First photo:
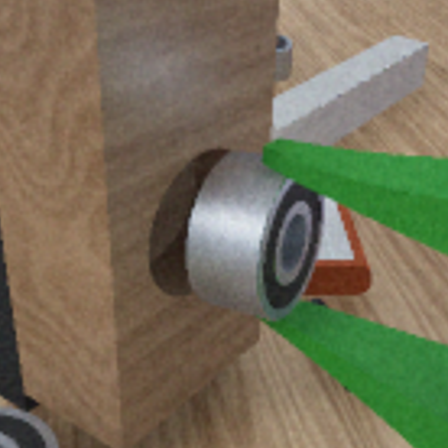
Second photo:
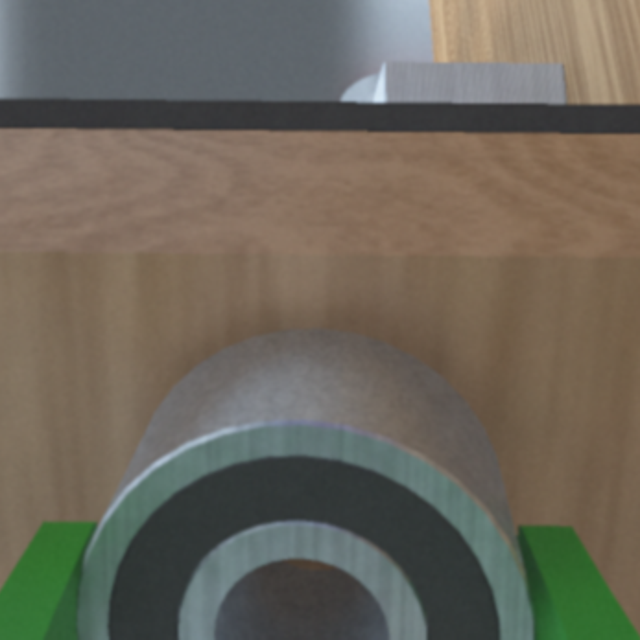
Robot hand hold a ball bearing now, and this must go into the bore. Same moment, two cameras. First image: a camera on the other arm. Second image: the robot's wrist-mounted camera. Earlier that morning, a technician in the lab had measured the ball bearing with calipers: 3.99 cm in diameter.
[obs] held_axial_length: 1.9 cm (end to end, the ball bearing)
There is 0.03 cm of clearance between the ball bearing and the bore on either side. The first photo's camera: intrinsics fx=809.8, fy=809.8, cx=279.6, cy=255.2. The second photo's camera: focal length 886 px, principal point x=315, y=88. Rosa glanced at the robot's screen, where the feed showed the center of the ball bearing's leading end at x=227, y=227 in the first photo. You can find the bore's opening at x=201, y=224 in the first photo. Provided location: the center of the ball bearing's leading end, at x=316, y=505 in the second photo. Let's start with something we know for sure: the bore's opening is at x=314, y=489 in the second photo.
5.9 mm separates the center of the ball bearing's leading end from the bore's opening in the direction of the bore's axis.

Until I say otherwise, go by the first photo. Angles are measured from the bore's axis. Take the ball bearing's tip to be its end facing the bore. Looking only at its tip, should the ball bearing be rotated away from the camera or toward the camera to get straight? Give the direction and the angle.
Away from the camera, 5°
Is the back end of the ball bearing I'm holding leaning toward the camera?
No.
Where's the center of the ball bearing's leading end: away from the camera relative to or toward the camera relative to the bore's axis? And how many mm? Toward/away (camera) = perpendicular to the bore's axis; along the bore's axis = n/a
Away, 3 mm
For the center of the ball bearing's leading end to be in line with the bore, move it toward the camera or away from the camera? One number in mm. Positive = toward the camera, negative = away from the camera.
3
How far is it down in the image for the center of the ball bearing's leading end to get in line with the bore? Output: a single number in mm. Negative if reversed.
2
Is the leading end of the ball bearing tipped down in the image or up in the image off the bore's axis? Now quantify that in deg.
Down, 8°
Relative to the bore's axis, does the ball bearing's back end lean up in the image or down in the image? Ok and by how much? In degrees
Up, 8°
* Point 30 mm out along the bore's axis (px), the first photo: x=298, y=265
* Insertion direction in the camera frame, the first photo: [-0.82, -0.35, 0.45]
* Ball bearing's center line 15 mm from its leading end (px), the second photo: x=305, y=606
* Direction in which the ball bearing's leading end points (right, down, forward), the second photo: [0.07, -0.14, 0.99]
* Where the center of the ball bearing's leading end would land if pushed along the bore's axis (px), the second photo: x=316, y=467
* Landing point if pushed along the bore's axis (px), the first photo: x=209, y=220
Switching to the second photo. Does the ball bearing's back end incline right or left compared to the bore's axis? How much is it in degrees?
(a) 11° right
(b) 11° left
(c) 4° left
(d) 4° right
c
